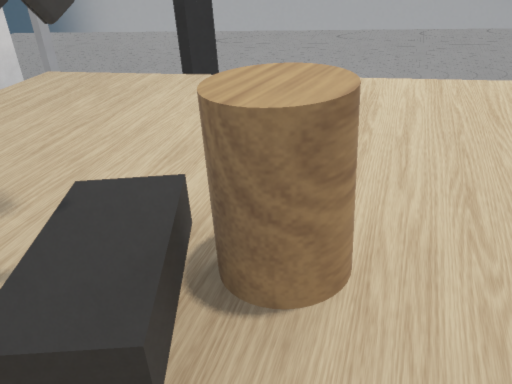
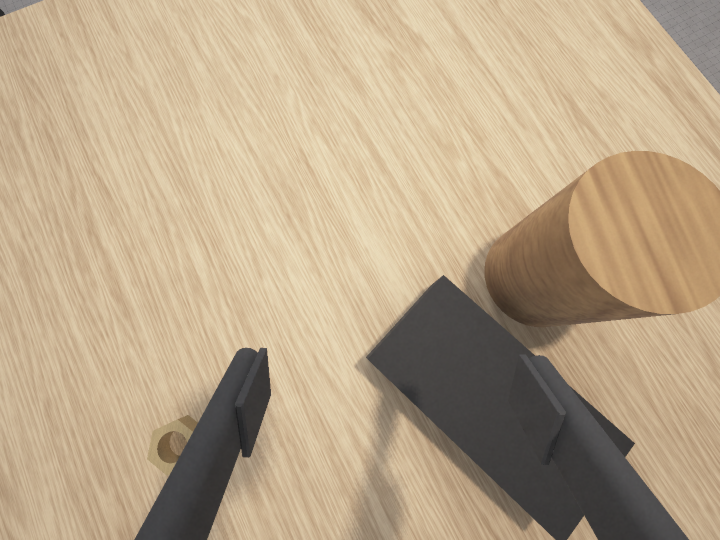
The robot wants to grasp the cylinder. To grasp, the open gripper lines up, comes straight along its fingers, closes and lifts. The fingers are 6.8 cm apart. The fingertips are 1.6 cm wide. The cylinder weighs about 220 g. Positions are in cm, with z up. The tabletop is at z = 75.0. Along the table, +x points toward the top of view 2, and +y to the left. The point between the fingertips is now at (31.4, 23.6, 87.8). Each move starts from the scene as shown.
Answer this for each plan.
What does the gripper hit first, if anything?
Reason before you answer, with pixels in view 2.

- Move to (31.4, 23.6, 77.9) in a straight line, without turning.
Path of the gripper's tip: (391, 374) to (373, 360)
Height above the table: 12.8 cm to 2.9 cm
After 9.1 cm, a finger hits the plastic block at (438, 374).
Answer: The plastic block

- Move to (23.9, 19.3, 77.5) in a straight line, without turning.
Path of the gripper's tip: (391, 374) to (456, 508)
Height above the table: 12.8 cm to 2.5 cm
After 12.0 cm, a finger hits the plastic block at (527, 512).
Answer: The plastic block
